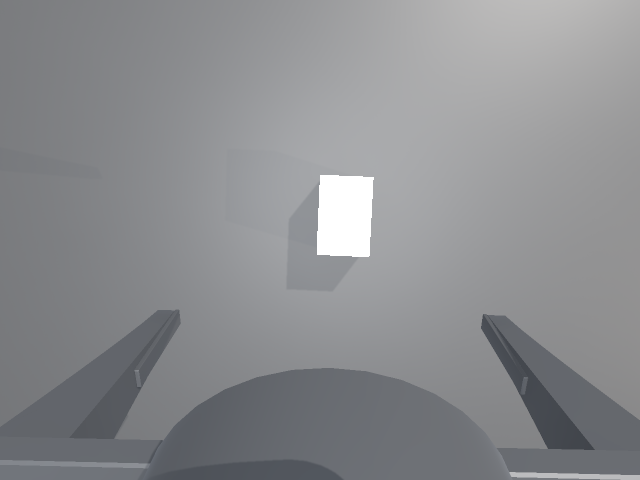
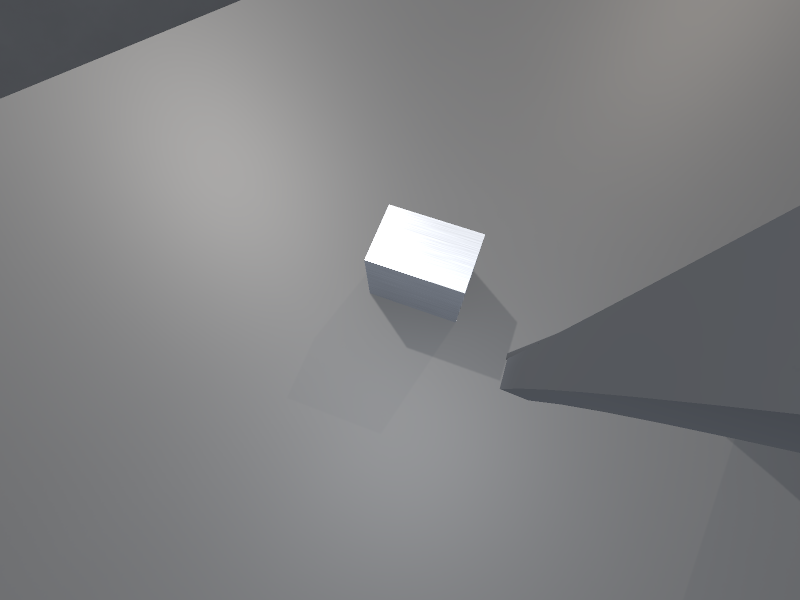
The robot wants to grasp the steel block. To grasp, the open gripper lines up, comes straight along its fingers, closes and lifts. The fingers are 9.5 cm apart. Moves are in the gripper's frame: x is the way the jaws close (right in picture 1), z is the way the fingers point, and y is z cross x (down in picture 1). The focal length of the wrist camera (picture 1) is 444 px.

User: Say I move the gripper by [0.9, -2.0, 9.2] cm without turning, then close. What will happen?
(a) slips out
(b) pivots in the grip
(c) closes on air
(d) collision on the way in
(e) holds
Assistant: e

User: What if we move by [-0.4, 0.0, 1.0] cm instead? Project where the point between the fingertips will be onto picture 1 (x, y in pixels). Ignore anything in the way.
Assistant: [316, 304]

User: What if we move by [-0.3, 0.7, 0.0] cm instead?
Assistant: [320, 338]
